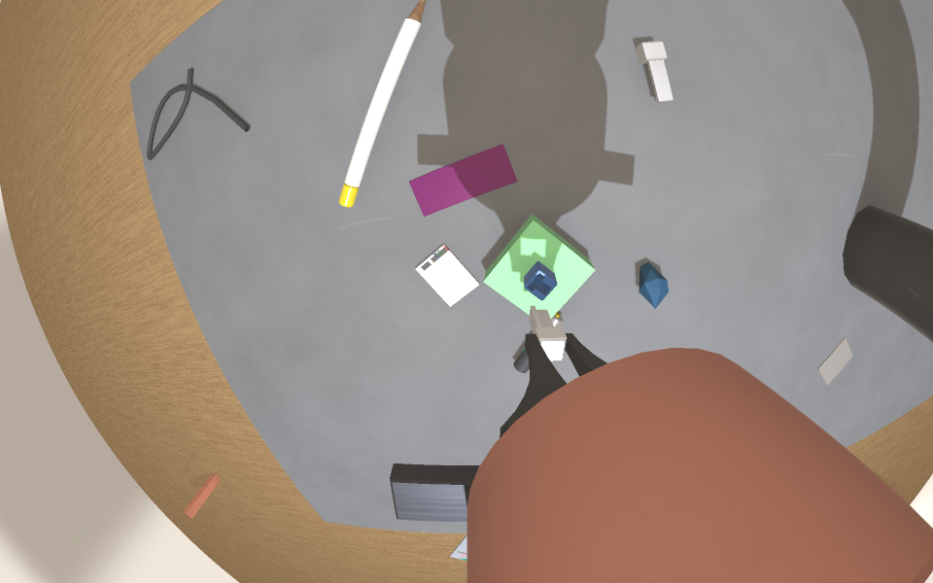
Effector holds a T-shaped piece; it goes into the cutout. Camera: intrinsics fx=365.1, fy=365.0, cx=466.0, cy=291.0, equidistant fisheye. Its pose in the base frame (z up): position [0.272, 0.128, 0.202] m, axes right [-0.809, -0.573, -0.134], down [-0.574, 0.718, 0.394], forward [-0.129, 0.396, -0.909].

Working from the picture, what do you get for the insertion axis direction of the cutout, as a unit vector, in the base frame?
[0.00, 0.00, -1.00]
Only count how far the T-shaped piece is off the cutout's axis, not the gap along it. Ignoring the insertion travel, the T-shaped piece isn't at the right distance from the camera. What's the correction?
Bring it closer to the camera.
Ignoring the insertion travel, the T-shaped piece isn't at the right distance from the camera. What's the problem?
It's too far from the camera.
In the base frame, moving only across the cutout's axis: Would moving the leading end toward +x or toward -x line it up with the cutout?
+x
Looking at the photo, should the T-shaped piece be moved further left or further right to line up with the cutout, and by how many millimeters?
Further right, 3.0 mm
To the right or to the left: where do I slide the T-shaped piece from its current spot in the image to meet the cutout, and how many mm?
To the right, 3.0 mm
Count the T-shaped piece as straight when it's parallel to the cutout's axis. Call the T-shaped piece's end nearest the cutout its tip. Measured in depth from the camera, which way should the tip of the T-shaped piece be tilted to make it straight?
Away from the camera
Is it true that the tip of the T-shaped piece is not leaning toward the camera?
No
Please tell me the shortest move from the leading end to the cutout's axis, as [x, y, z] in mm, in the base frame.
[6.6, -10.5, 0.0]
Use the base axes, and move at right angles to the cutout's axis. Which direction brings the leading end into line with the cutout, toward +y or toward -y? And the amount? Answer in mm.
10.5 mm -y
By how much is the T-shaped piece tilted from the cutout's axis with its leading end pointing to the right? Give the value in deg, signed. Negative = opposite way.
-8
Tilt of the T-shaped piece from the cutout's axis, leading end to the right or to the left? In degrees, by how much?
8 degrees left
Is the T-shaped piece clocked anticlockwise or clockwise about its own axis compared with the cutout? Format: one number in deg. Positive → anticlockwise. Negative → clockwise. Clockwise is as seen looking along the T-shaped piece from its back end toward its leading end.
+35
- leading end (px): (537, 312)
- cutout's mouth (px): (540, 285)
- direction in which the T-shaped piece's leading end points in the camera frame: [-0.01, -0.45, 0.89]
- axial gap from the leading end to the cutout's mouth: 5.2 mm
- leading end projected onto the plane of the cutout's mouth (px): (537, 307)
